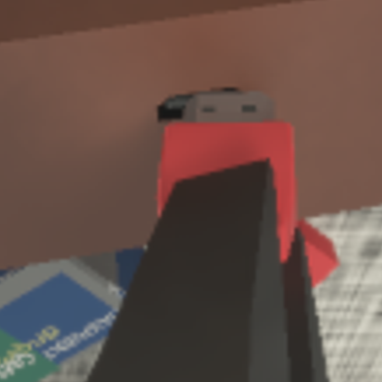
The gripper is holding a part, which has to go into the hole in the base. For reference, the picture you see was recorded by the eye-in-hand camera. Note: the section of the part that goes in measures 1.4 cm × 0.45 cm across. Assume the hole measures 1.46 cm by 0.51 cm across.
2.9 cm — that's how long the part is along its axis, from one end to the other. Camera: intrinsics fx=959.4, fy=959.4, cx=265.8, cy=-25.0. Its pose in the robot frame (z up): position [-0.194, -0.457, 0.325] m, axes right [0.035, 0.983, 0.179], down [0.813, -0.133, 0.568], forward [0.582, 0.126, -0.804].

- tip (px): [230, 102]
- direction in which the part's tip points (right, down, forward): [-0.01, -0.53, 0.85]
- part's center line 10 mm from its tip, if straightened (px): [240, 147]
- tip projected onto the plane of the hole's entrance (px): [229, 97]
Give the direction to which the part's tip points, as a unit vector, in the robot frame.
[0.06, 0.16, -0.98]
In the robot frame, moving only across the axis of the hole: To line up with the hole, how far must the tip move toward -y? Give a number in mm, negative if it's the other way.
4.2
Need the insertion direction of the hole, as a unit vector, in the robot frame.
[0.00, 0.00, -1.00]
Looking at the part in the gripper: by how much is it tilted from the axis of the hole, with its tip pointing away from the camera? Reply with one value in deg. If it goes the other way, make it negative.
4
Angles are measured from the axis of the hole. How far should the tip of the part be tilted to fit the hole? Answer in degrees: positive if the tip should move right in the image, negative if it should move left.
-9°
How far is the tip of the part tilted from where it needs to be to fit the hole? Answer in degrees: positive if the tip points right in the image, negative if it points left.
+9°
